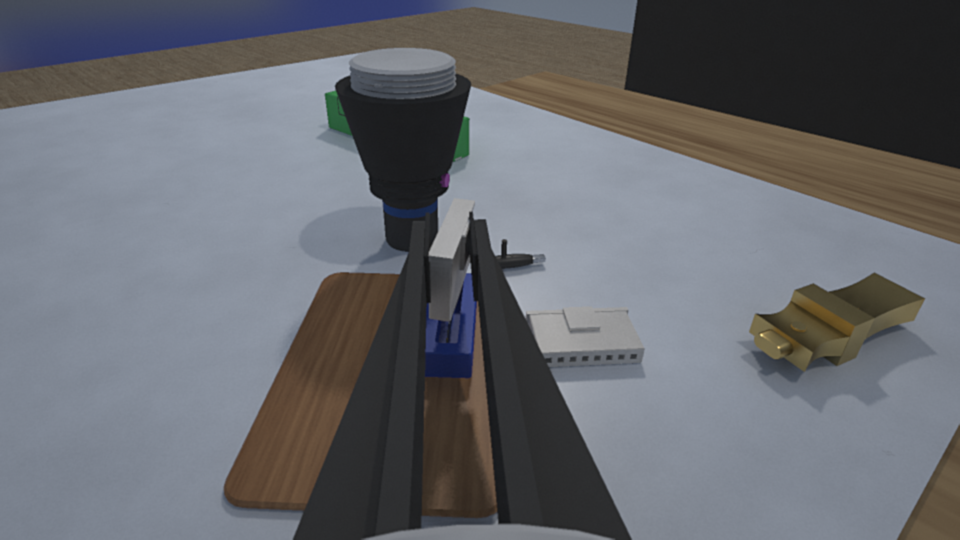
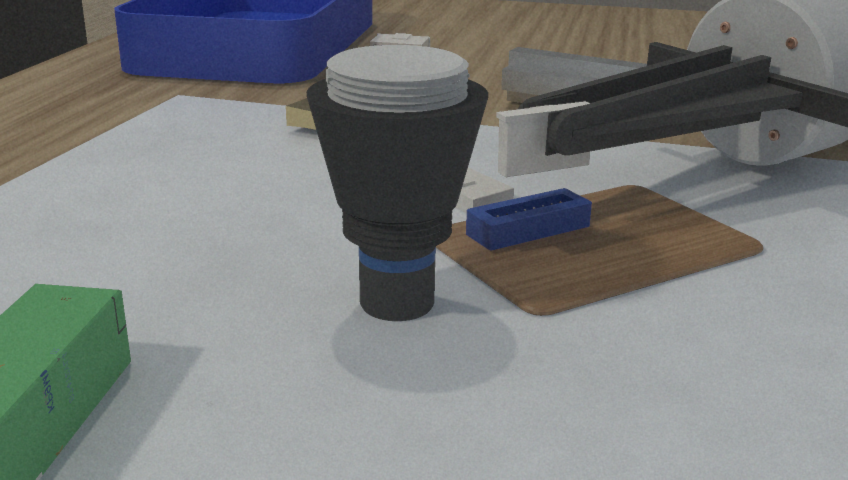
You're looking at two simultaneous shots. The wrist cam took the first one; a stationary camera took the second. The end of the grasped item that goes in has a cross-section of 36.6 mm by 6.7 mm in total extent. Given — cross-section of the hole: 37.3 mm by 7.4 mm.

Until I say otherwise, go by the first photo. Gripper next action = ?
Tilt the grasped item's top 2.3° left, pivoting on its bottom. Turn it 7.0° counterclockwise, as seen from its top. Move the grasped item 6.3 mm farther from the camera. Then guide it straight in.

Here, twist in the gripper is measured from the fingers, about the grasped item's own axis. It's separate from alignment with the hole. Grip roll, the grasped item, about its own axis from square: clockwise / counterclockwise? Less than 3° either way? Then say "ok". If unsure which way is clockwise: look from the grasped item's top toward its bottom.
Clockwise
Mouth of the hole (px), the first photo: x=450, y=308
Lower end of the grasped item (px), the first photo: x=451, y=287
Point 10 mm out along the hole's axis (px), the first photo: x=450, y=285
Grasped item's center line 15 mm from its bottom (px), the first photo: x=452, y=248
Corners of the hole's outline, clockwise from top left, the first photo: x=444, y=278, x=464, y=279, x=457, y=343, x=434, y=342
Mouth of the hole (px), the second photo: x=530, y=205
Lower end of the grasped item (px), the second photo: x=544, y=168
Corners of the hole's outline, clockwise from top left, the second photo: x=483, y=210, x=562, y=193, x=574, y=199, x=495, y=217
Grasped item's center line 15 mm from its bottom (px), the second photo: x=545, y=130
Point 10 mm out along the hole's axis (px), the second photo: x=531, y=180
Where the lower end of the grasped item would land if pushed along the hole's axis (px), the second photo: x=541, y=201
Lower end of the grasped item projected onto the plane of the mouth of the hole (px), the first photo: x=451, y=319
